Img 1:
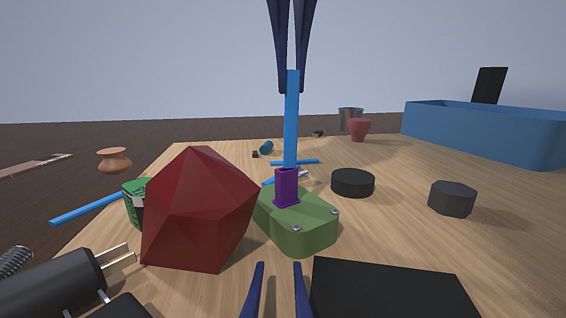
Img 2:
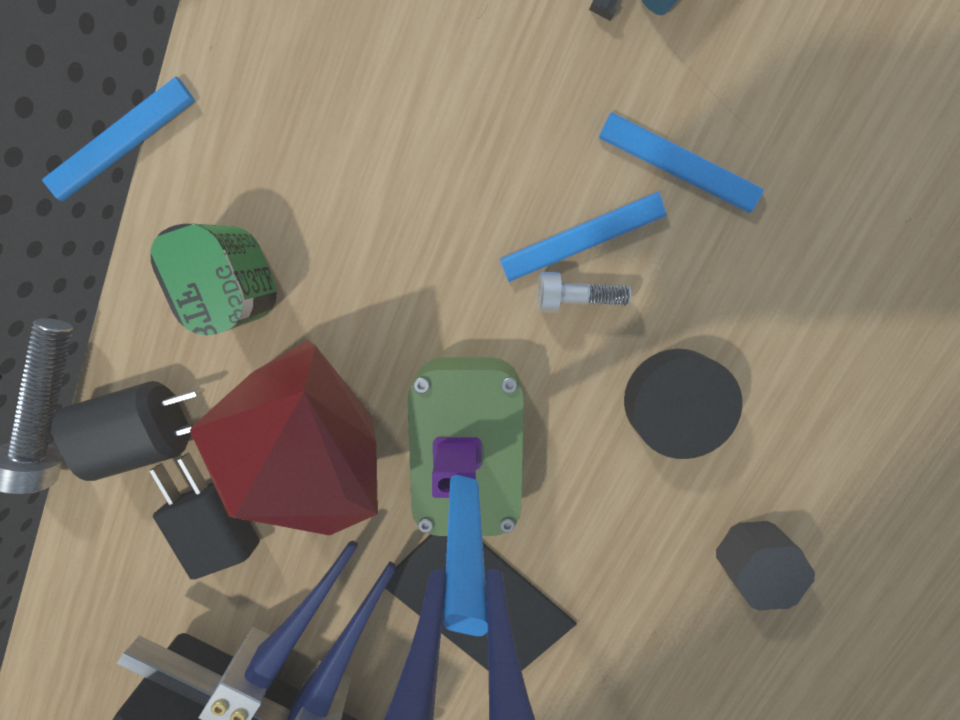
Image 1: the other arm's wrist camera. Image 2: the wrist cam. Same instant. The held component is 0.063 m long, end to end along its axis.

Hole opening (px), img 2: (453, 485)
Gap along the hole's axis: 0.3 mm
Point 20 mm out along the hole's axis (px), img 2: (450, 517)

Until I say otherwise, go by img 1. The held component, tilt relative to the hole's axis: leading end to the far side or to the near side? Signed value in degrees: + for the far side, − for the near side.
-1
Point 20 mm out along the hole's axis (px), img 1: (286, 140)
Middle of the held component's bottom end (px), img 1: (289, 167)
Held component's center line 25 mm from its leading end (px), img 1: (290, 131)
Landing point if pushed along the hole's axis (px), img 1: (289, 167)

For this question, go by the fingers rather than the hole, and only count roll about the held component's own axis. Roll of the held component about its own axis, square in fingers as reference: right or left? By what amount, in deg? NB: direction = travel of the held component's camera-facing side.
Left, 16°

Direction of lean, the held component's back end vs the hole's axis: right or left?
Right

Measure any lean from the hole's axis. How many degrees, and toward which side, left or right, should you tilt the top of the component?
2 degrees, left
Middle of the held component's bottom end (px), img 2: (464, 482)

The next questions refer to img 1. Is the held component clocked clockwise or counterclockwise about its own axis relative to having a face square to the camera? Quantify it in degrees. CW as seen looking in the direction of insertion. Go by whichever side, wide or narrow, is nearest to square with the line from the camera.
Unclear from this view: somewhere between 2° counterclockwise and 36° counterclockwise. A closer look or another angle would help.
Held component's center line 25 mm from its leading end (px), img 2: (464, 524)
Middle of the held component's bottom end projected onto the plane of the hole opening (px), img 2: (464, 482)

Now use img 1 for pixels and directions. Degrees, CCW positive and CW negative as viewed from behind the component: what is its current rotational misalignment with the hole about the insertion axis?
-16°

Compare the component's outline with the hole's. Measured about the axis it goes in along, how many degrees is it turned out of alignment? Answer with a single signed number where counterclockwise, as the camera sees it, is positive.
-16 degrees

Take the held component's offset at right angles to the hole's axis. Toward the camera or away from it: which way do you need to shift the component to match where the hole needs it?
Toward

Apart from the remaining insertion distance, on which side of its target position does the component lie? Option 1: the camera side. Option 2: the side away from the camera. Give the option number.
2
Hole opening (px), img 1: (286, 168)

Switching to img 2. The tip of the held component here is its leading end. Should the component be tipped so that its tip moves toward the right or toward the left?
Its tip should move toward the right.

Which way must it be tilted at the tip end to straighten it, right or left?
right

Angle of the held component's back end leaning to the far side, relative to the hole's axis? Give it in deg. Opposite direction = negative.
0
